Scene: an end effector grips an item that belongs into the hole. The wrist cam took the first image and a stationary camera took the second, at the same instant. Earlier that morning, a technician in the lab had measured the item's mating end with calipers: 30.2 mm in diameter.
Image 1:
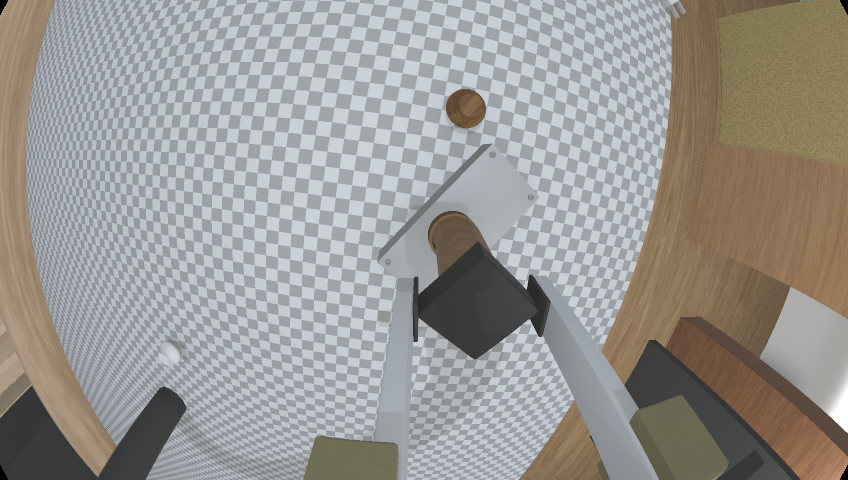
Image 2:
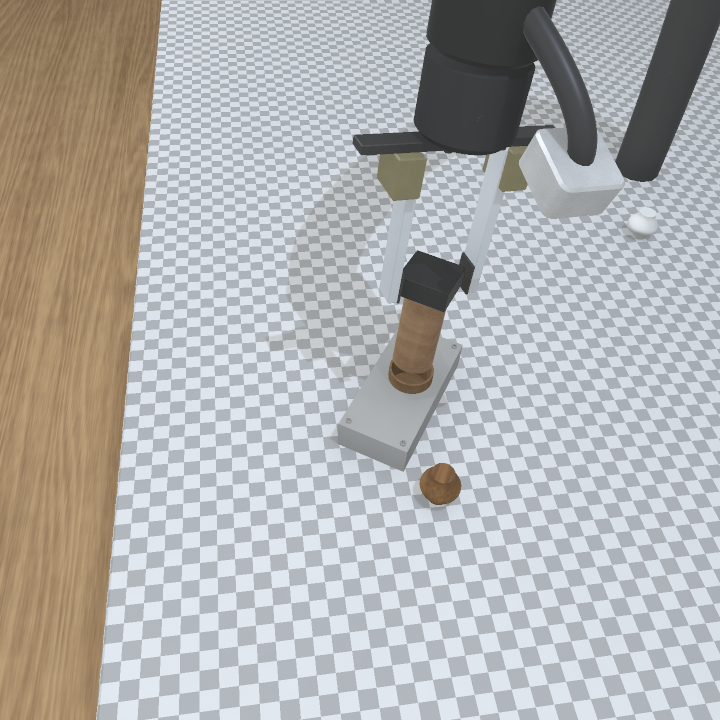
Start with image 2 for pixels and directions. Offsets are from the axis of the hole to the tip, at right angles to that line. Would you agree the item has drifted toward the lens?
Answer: Yes
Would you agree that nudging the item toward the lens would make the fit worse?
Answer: Yes
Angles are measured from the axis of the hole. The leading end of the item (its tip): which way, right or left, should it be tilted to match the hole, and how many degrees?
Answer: Right, 2°
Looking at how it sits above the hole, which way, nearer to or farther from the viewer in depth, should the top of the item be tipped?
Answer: Toward the viewer
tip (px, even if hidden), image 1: x=458, y=240
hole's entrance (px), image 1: x=454, y=238
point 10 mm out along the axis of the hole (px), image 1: x=456, y=242
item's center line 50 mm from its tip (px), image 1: x=469, y=276
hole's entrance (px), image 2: x=411, y=368
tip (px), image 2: x=412, y=361
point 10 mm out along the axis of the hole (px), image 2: x=413, y=359
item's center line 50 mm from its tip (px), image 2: x=423, y=309
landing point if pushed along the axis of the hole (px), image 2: x=410, y=369
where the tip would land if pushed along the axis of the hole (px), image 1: x=455, y=236
